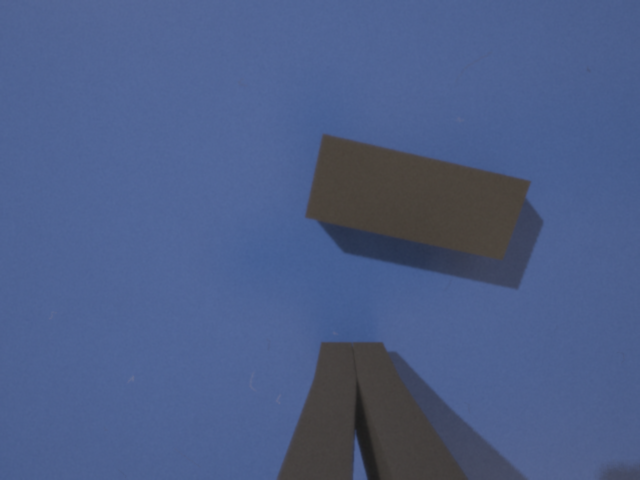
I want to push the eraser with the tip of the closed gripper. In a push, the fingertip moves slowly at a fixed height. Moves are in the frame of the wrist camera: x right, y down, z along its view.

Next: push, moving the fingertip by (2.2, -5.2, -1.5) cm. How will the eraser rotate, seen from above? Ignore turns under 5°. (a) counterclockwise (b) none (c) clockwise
a

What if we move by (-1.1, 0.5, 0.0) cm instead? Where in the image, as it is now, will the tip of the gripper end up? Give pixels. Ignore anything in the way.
(316, 383)

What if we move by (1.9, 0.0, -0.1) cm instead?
(410, 368)

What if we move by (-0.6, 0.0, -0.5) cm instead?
(333, 373)
